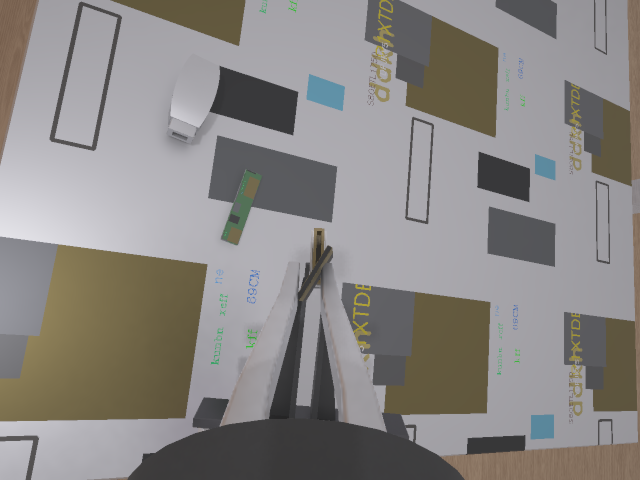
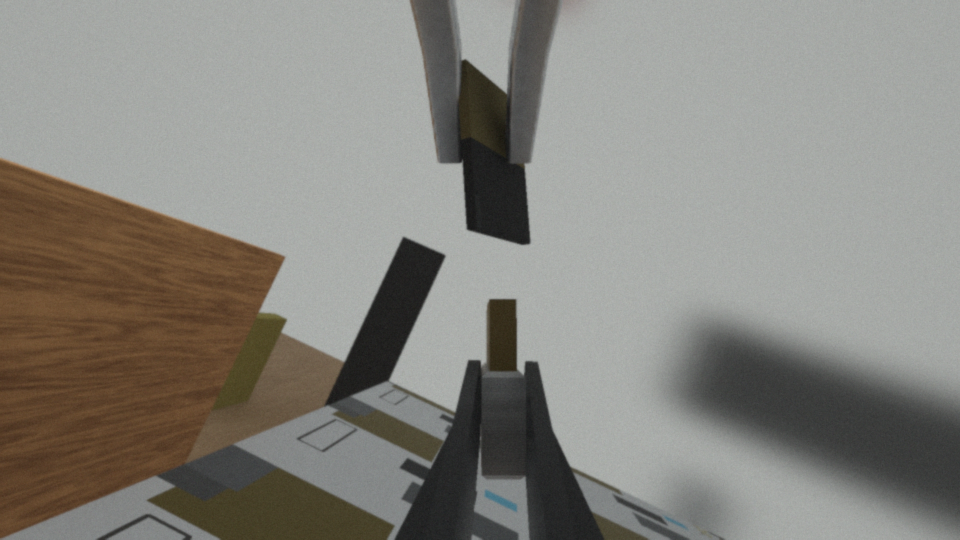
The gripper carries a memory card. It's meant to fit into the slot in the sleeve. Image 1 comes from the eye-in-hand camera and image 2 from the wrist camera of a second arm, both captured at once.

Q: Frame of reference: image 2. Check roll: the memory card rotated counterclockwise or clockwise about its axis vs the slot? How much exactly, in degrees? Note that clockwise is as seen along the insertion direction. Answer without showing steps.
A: 29° clockwise
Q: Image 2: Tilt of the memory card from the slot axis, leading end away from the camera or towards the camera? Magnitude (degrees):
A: 0°
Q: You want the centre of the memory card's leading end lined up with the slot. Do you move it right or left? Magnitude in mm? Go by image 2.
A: 0.4 mm left
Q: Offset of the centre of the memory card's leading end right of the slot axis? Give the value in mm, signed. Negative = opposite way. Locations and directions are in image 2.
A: 0.4
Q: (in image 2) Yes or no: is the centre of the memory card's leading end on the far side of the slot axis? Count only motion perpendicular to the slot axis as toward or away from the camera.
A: no
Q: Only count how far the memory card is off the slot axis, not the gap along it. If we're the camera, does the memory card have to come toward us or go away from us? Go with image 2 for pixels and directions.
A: away from us
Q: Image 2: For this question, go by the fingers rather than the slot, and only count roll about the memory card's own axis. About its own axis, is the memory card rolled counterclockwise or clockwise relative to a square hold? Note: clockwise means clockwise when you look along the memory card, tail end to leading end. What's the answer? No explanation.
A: clockwise
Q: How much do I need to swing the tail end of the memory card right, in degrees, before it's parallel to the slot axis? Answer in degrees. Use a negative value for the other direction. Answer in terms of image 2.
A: 4
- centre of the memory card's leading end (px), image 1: (317, 278)
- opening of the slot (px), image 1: (318, 255)
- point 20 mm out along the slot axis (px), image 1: (319, 249)
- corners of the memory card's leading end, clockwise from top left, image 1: (329, 254), (333, 257), (305, 301), (301, 299)
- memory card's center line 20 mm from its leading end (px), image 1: (315, 274)
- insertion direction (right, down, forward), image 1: [-0.03, 0.16, 0.99]
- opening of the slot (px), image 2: (499, 302)
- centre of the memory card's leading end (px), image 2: (501, 237)
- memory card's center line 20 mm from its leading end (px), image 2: (495, 141)
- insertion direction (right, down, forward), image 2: [0.00, 0.99, -0.12]
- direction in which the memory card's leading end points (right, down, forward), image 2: [0.06, 0.99, -0.12]
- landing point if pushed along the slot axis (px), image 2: (502, 299)
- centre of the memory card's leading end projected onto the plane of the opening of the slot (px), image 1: (317, 279)
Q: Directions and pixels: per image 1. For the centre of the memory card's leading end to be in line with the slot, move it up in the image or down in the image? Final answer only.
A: up
